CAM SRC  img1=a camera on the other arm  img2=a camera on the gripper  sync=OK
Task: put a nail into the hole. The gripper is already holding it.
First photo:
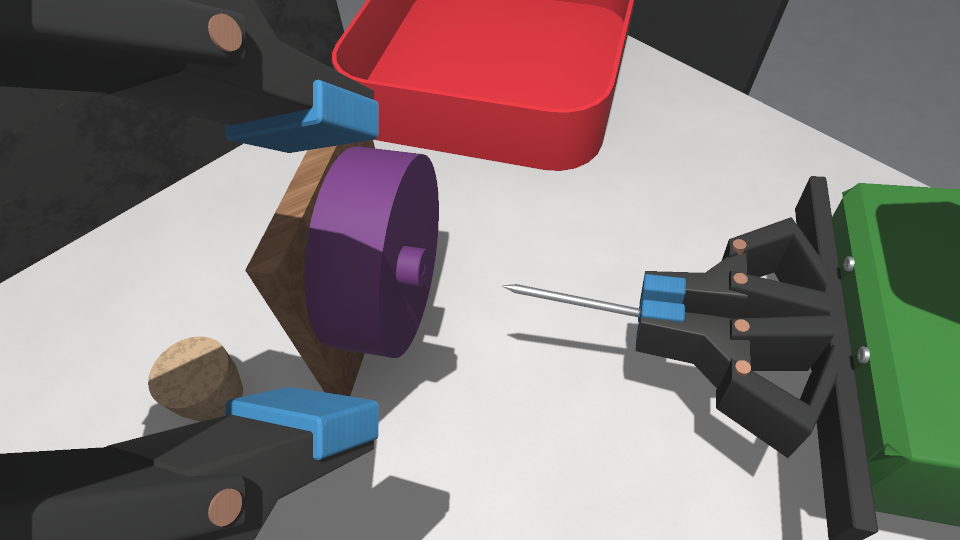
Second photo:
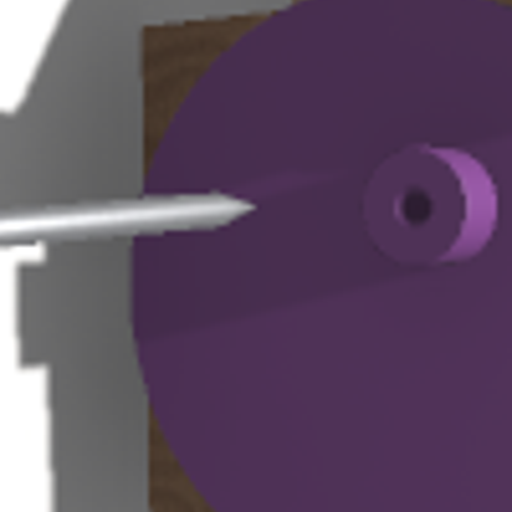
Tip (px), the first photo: (502, 285)
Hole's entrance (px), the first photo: (423, 268)
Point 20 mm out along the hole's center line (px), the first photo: (477, 276)
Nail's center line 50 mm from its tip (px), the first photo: (635, 312)
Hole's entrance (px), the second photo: (413, 207)
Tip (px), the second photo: (251, 206)
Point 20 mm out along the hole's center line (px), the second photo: (328, 207)
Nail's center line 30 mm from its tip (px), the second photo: (15, 227)
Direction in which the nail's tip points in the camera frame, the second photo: [0.74, -0.08, 0.67]
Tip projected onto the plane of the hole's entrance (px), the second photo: (385, 206)
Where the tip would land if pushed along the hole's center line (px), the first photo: (424, 274)
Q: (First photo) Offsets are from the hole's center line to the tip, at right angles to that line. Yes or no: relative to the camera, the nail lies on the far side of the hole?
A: Yes
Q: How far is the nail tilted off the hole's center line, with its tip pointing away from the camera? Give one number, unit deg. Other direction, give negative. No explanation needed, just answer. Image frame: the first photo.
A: -10
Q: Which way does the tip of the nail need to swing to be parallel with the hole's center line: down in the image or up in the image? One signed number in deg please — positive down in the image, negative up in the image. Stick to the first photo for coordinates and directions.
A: 3
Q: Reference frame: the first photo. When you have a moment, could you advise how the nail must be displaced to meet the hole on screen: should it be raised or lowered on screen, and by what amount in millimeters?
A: Raised, 2.2 mm
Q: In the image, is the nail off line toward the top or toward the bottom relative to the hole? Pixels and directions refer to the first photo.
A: Toward the bottom
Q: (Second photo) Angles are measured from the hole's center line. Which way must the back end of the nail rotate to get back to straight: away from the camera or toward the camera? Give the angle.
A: Toward the camera, 10°
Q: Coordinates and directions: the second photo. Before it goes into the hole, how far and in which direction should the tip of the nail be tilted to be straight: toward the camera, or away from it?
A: 10° away from the camera
